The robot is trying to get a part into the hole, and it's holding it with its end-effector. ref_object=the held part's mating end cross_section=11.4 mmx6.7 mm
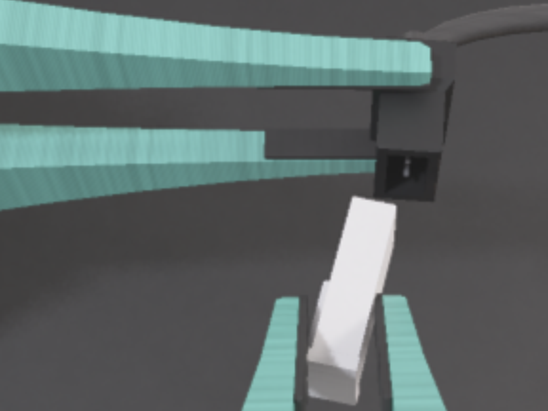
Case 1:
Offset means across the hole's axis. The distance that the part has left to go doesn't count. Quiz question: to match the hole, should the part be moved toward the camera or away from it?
Away from it
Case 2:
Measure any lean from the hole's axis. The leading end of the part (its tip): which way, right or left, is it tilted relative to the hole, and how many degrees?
Right, 8.8°
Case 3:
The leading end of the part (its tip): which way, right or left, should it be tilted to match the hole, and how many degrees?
Left, 8.8°
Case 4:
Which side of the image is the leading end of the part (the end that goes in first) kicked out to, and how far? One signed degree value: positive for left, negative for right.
-8.8°
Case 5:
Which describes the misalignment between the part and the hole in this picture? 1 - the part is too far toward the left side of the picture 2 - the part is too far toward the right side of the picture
1
